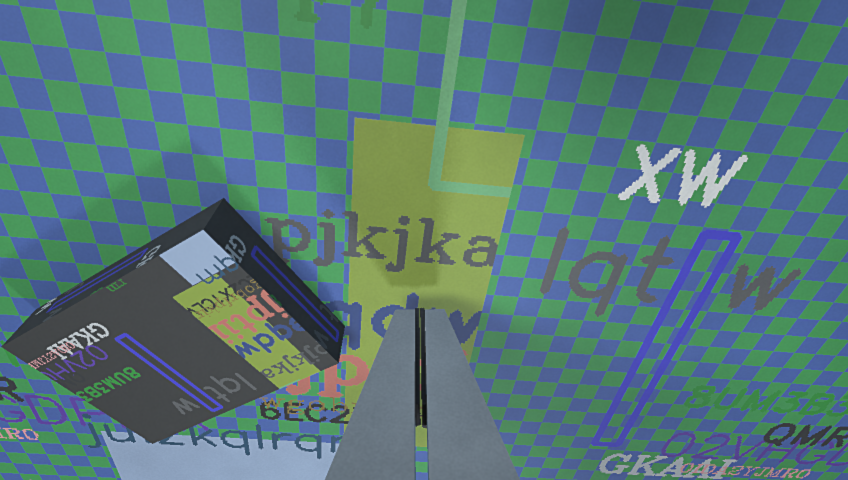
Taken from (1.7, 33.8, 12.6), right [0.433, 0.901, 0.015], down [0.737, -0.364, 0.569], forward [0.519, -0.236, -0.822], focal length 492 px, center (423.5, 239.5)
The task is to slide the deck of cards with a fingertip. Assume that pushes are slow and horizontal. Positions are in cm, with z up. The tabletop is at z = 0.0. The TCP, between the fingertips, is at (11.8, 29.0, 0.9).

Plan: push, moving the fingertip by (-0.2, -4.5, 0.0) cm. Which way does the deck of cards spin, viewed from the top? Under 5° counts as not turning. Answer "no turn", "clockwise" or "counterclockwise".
clockwise

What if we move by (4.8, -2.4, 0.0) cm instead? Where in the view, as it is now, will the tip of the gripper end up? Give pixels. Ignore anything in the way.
(419, 420)
